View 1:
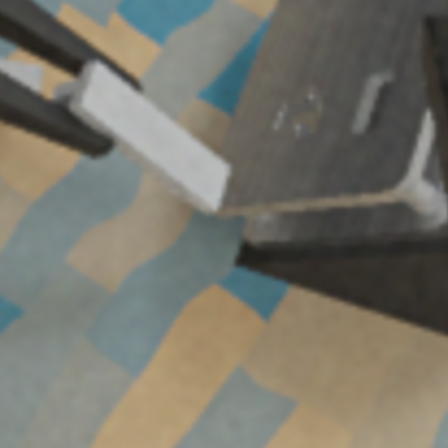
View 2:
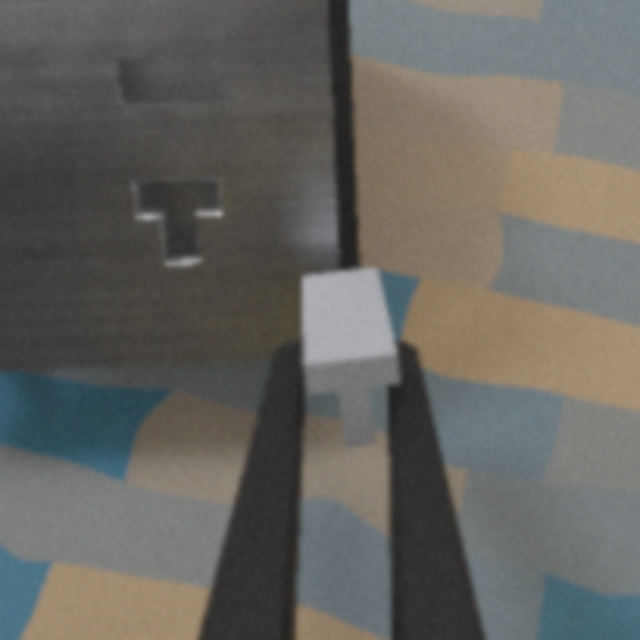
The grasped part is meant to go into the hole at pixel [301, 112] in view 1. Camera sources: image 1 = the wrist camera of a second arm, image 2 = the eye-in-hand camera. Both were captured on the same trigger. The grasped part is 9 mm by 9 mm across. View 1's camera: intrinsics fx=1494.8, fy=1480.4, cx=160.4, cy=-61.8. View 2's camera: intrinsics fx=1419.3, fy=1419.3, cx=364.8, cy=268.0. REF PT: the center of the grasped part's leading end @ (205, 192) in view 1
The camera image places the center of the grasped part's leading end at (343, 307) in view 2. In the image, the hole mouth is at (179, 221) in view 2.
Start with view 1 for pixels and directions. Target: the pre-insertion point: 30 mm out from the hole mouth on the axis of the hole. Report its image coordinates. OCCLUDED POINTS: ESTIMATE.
(194, 19)
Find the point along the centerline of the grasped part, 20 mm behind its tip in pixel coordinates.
(131, 134)
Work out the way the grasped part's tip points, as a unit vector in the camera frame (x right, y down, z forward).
[0.66, 0.59, 0.48]
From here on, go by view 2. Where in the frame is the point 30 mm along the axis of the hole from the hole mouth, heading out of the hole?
(149, 288)
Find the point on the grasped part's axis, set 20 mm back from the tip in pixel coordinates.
(349, 356)
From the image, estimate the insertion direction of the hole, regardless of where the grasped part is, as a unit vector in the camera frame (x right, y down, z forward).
[-0.02, -0.26, 0.96]
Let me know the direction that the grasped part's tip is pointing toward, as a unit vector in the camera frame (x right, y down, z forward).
[-0.05, -0.24, 0.97]
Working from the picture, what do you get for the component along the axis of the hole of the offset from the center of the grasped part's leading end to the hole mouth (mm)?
6.3 mm
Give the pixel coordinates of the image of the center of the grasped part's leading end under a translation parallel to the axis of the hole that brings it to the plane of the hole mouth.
(343, 293)
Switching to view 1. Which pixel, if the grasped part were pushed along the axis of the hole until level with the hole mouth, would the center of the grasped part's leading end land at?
(227, 210)
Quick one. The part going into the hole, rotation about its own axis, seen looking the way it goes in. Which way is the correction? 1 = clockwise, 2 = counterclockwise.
1
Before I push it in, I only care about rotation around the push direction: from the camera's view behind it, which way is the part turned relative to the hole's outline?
Counterclockwise
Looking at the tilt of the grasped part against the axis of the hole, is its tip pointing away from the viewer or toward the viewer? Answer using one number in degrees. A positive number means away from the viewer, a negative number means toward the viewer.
2
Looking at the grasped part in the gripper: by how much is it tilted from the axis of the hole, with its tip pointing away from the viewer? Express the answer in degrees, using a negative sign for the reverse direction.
2
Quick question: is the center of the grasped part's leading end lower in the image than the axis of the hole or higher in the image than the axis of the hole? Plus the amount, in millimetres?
lower, 22.3 mm
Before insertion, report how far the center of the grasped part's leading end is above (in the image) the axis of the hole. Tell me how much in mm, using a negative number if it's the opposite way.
-22.3
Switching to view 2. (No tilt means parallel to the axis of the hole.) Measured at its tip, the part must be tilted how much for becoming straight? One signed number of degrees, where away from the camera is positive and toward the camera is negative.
-2°
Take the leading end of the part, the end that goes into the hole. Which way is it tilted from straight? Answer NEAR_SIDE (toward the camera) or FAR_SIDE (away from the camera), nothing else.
FAR_SIDE
